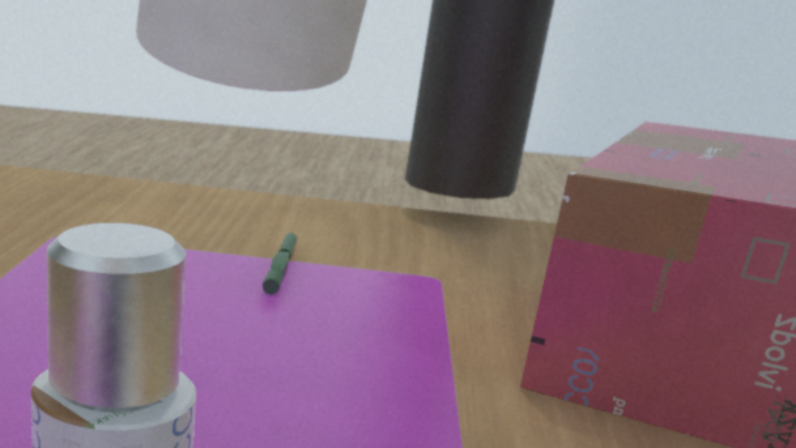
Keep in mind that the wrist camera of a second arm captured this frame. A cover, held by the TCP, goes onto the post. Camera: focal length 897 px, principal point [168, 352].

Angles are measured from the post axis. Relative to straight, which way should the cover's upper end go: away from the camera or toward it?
Its upper end should go away from the camera.
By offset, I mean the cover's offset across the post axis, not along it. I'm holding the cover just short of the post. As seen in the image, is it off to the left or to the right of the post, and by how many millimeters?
To the right, 19.1 mm
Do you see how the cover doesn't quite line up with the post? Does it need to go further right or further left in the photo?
It needs to go further left.
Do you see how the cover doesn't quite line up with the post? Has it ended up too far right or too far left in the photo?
It's ended up too far right.
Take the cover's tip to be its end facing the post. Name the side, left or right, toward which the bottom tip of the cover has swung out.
left
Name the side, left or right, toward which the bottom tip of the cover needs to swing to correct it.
right
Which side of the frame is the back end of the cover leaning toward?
Right
